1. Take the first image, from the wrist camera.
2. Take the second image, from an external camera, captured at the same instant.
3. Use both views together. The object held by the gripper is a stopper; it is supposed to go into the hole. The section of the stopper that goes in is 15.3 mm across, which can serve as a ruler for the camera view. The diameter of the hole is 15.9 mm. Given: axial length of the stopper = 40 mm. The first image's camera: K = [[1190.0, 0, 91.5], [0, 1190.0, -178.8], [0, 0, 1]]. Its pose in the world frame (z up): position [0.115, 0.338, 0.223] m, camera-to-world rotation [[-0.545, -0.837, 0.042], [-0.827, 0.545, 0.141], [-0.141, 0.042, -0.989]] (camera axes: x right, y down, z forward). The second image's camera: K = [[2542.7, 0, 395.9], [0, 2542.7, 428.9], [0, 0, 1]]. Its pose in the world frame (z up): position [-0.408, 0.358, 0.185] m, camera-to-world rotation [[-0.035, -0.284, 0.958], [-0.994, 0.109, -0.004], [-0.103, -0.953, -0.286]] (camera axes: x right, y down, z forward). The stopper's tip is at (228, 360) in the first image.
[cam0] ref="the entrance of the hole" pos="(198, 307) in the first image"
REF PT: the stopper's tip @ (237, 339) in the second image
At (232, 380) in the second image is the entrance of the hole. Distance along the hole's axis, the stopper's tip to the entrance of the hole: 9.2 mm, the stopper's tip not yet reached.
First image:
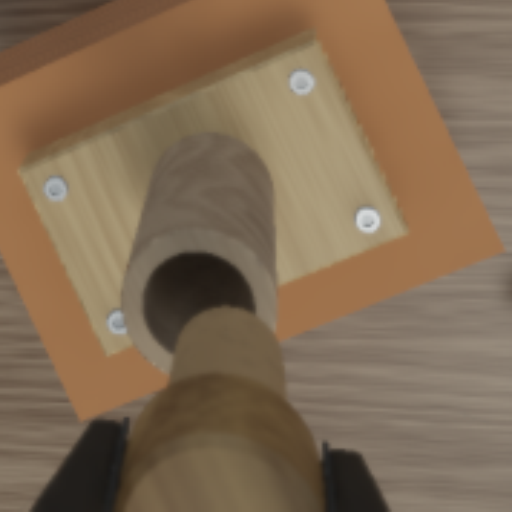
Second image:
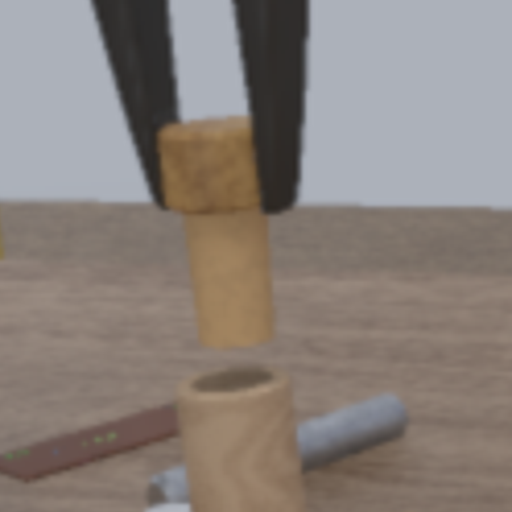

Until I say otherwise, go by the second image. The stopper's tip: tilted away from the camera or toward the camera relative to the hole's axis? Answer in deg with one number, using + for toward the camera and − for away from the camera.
+2

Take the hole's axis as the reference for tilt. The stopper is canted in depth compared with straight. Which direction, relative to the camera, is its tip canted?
Toward the camera

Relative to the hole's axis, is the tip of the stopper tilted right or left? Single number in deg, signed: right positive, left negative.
-1

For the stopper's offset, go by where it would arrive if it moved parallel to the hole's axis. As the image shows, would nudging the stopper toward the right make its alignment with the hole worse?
Yes

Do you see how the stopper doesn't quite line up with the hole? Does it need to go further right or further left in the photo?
It needs to go further left.

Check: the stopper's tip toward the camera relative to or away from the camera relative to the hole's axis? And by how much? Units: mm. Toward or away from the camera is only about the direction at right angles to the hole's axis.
Toward, 4.9 mm

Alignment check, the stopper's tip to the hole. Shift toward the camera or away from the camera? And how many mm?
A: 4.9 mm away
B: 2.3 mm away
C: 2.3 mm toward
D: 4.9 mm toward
A
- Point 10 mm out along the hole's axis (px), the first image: (194, 340)
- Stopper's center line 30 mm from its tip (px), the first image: (221, 487)
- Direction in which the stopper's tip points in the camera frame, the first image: [0.14, 0.00, 0.99]
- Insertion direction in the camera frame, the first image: [0.14, -0.04, 0.99]
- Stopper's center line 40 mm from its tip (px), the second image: (216, 125)
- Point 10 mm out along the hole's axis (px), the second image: (225, 329)
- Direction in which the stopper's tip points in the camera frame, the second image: [0.08, 0.96, 0.25]
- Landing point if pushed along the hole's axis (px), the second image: (243, 386)
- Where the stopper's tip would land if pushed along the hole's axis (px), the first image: (230, 328)
